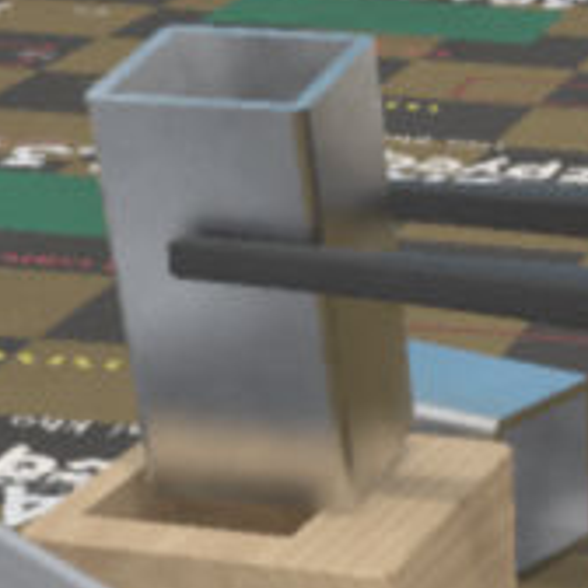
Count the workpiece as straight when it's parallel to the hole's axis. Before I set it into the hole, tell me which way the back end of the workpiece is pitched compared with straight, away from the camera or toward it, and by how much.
Toward the camera by 6°
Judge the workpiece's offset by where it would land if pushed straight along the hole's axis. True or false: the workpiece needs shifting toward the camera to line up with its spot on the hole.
True
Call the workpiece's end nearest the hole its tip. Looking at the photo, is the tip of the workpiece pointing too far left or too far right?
It's pointing too far right.
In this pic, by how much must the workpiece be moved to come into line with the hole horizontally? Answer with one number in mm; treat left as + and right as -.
+8.2 mm
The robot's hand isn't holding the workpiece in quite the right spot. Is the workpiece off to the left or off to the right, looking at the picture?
It's off to the right.
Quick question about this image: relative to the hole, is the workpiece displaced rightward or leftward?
It's displaced rightward.
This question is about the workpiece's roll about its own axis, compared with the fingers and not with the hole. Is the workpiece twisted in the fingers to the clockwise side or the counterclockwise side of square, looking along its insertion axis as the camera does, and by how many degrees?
the clockwise side, 6 degrees
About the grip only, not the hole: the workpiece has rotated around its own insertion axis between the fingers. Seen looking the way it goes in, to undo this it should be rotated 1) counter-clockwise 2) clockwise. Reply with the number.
1
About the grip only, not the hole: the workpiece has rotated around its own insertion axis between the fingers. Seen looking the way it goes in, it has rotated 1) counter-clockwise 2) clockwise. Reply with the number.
2
